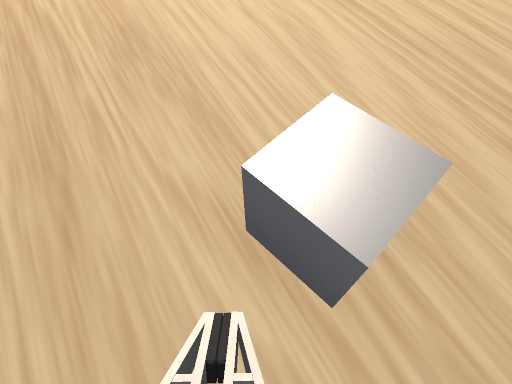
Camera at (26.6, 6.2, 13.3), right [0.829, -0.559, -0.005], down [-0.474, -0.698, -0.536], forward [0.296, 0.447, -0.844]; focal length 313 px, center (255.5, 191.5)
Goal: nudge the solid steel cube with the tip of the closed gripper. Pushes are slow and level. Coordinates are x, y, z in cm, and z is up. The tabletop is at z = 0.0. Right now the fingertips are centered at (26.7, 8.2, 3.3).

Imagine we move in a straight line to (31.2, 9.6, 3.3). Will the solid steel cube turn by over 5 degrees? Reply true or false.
false

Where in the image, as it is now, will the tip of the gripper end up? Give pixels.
(310, 214)

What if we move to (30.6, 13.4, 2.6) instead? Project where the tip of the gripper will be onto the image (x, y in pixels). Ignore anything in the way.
(241, 164)

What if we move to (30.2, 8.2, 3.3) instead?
(312, 259)
